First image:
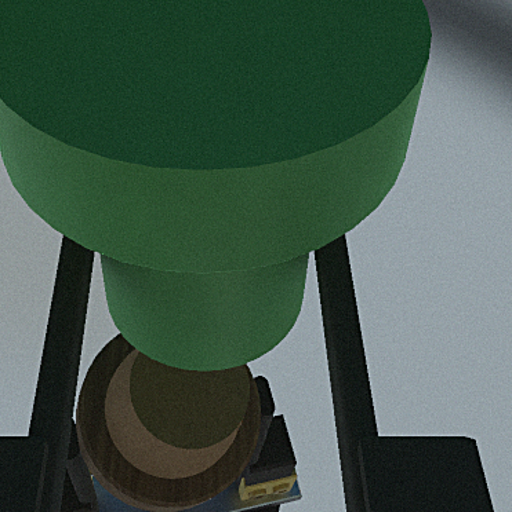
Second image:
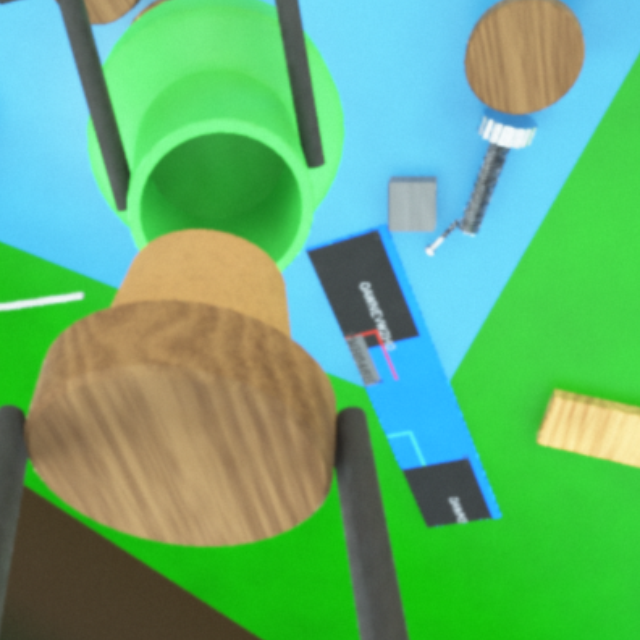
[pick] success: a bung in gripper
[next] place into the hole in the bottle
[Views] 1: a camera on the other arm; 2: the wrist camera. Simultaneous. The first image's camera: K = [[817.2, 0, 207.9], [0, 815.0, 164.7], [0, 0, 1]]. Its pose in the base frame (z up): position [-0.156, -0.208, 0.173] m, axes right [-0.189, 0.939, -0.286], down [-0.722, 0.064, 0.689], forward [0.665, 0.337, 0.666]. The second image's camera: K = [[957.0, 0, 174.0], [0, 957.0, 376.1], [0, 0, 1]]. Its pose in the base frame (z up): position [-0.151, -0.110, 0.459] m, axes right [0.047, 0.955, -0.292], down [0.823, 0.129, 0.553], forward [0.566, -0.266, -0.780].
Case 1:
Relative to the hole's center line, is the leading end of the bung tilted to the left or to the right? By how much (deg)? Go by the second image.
right, 9°

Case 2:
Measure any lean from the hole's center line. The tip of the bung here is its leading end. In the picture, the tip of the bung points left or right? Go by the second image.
right

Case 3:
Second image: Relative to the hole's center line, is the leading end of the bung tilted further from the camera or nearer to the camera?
nearer

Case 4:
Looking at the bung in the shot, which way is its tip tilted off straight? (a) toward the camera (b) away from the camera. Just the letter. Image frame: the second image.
a

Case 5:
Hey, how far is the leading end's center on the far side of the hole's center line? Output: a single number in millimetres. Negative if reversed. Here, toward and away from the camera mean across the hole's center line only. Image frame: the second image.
-0.5
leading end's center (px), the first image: (190,385)
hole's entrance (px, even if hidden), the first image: (204,285)
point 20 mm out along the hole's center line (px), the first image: (205,344)
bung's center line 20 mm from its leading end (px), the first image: (174,404)
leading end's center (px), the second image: (206,289)
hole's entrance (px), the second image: (220,212)
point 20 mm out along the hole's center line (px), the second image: (224,254)
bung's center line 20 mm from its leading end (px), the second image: (190,382)
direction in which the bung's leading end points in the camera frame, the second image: [0.14, -0.77, 0.62]
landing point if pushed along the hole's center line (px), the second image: (203,210)
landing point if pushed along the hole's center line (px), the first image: (187,290)
